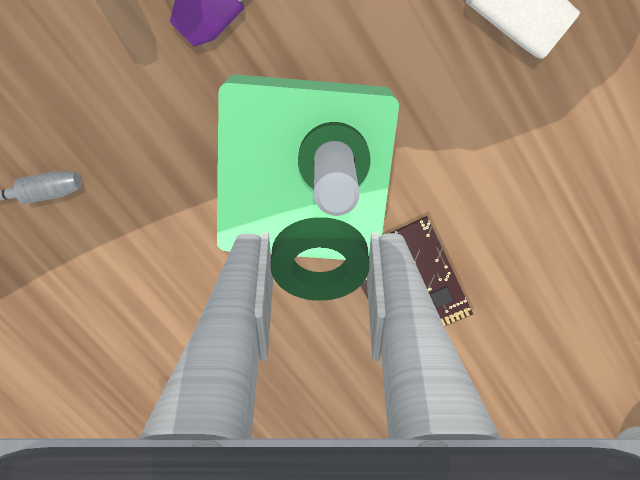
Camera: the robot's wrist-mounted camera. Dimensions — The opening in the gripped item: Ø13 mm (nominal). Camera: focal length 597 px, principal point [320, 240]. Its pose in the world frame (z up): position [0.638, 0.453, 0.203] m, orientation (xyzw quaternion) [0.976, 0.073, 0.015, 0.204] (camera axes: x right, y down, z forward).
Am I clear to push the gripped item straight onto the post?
No. Tilt the gripped item's rear end 20° to the near side, pivoting on its leading end. Move the gripped item 0.005 m right and 0.007 m to the near side. Then push it straight on.
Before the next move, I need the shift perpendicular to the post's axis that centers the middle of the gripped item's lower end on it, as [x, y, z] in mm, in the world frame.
[3.4, 7.5, 0.0]
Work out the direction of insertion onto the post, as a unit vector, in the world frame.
[0.00, 0.00, -1.00]
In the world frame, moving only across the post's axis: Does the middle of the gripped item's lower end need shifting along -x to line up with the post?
No
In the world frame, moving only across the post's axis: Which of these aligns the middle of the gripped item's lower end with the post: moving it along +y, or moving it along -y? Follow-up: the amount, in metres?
+y, 0.008 m
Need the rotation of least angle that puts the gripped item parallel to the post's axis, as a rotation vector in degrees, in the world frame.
[-19, -3, 0]
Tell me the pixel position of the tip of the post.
[336, 196]
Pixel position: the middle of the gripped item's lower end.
[319, 252]
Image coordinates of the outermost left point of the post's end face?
[319, 196]
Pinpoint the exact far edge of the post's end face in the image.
[337, 212]
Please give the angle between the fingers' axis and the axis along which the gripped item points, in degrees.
4°
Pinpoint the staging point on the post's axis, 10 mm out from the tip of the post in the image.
[337, 209]
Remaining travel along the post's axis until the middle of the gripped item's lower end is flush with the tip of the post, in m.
0.020 m
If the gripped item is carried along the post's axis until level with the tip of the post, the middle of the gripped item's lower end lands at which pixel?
[319, 220]
